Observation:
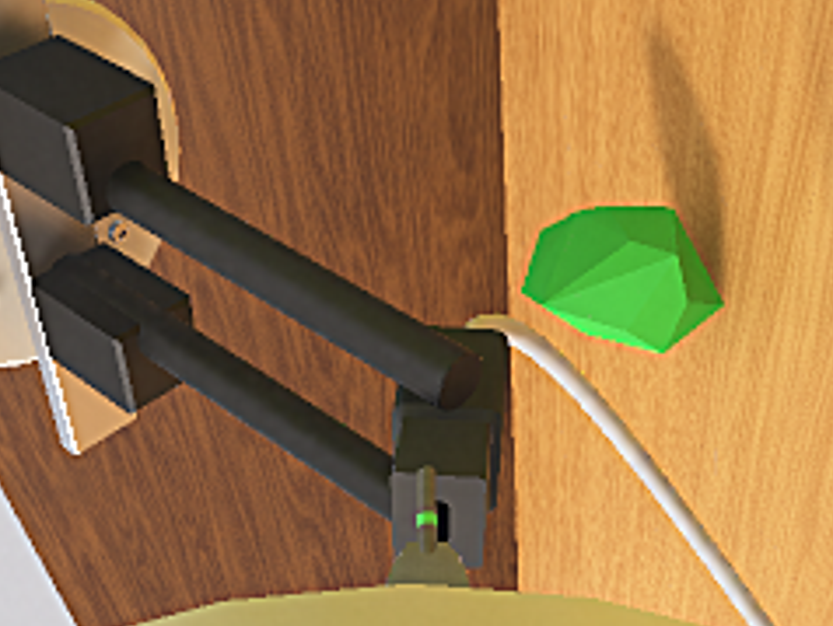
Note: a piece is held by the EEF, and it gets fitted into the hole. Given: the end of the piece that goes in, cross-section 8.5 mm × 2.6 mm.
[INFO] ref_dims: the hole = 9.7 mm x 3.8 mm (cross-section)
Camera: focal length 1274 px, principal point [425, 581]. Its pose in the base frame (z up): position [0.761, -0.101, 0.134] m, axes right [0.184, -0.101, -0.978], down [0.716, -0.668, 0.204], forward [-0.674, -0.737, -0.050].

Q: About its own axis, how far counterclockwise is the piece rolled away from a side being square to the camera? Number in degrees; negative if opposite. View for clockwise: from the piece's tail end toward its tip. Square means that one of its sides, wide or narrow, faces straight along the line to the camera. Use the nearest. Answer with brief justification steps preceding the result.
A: Across its tip, its midline runs from [419, 482] to [435, 482]
Square to the camera, that would run from [419, 482] to [435, 482]
So it's rolled about 0°
=> 0
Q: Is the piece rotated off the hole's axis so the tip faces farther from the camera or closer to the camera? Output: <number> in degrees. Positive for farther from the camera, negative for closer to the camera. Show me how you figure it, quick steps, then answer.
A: Tip at [427, 482]
10 mm back along its center line: [427, 541]
If it were straight, that would be at [420, 532]
The difference has a component of 9.8 px farther from the camera
At about 4.87 px/mm, that's 9.8 / 4.87 = 2.0 mm
Its tail end leans asin(2.0 / 10) = 12° that way, so its tip points closer to the camera
=> -12
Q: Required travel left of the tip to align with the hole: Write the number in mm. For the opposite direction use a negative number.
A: -2.4
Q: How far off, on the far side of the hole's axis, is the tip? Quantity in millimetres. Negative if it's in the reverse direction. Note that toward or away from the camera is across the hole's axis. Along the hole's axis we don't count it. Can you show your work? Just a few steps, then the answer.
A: Tip at [427, 482], hole at [437, 522]
Gap along the axis ≈ 6.7 mm
Pushed straight in, it lands at [432, 451]
Its miss has a component of 69.5 px closer to the camera
Scale that way ≈ 4.67 px/mm
Offset = 69.5 / 4.67 = 14.9 mm
=> -14.9
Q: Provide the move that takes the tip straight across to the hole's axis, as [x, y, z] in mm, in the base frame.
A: [-0.2, -15.1, 0.5]
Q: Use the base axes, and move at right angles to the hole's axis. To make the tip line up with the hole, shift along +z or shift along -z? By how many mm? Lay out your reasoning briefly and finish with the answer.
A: Move right ≈ 2.4 mm, along [0.28, -0.19, -0.94]
Move farther from the camera ≈ 14.9 mm, along [-0.05, -0.98, 0.19]
z: 2.4 × -0.94 + 14.9 × 0.19 = 0.6 mm
=> +z, 0.6 mm
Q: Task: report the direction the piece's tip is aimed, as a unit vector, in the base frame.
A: [-0.96, 0.22, -0.20]
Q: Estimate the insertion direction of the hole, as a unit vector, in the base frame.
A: [-0.96, 0.00, -0.28]
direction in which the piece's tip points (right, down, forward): [0.00, -0.87, 0.49]
